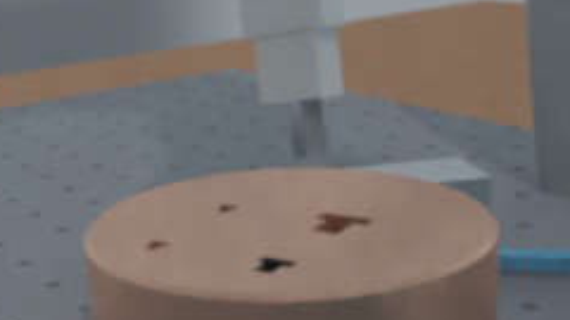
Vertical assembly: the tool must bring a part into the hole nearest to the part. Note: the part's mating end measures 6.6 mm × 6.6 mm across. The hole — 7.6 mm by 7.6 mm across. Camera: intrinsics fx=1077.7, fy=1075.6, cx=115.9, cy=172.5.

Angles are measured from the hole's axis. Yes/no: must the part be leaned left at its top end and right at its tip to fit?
no
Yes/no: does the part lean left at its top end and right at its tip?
yes
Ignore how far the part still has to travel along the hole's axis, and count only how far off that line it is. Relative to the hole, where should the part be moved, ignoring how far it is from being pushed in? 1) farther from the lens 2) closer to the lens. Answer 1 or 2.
1
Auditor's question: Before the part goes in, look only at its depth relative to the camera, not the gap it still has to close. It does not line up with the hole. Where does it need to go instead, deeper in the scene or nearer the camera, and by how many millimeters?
Deeper in the scene, 4.6 mm
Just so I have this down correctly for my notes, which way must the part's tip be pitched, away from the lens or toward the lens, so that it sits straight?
Away
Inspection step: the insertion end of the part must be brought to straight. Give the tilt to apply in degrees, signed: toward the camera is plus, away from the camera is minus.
-12°
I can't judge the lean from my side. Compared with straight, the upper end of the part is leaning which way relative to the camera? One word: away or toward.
away
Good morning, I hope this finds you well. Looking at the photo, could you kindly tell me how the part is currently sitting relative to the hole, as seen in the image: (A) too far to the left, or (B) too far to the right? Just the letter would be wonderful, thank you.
B
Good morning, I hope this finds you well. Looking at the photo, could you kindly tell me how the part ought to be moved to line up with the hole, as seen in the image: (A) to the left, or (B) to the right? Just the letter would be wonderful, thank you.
A
